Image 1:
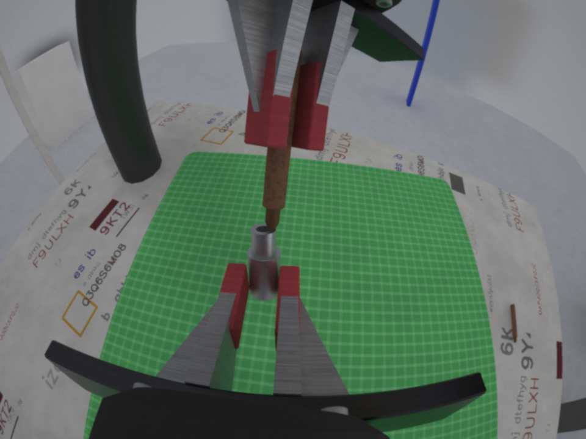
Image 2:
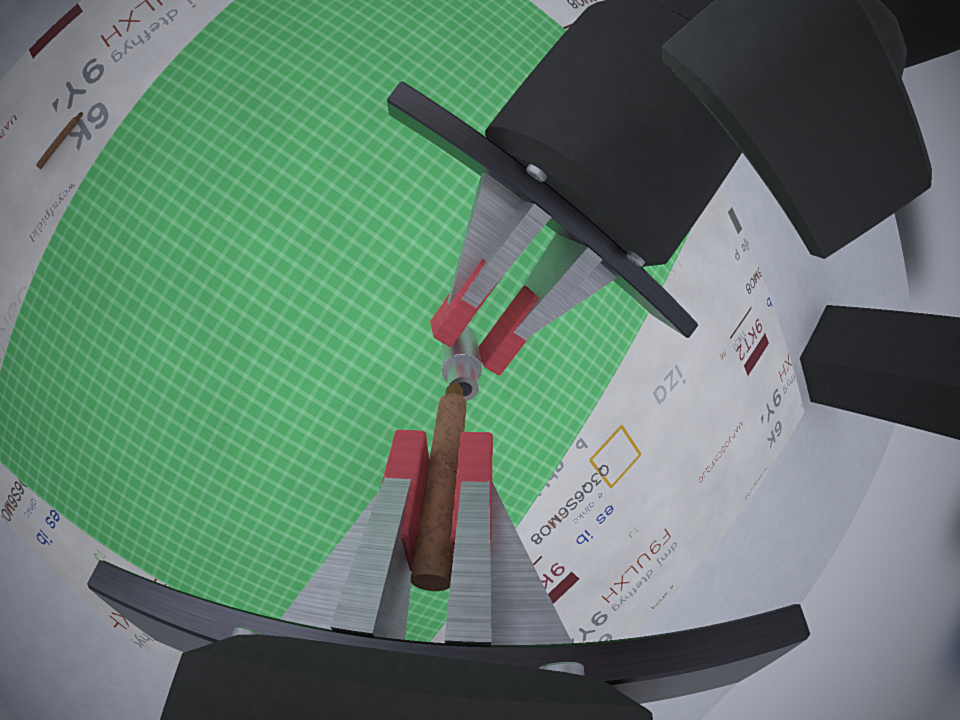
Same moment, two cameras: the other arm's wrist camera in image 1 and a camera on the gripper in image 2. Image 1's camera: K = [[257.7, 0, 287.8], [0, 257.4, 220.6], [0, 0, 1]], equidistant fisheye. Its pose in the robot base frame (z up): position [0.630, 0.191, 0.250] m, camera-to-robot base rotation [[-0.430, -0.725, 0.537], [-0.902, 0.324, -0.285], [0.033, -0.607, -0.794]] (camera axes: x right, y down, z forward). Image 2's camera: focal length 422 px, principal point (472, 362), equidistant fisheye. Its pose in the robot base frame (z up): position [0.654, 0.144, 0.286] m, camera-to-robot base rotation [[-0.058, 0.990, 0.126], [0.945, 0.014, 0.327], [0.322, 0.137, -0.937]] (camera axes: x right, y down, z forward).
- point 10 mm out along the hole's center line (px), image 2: (465, 415)
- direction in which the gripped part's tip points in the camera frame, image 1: [-0.11, 0.94, 0.33]
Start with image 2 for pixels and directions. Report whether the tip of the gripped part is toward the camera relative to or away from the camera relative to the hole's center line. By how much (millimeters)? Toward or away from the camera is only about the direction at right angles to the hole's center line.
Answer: toward, 1 mm
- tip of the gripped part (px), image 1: (271, 228)
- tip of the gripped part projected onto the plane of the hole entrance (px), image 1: (271, 229)
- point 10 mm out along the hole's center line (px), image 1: (262, 197)
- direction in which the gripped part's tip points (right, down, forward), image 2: [0.05, -0.56, 0.82]
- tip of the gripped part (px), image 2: (455, 386)
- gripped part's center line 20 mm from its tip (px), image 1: (277, 162)
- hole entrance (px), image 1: (263, 228)
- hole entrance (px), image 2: (463, 389)
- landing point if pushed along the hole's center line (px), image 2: (455, 385)
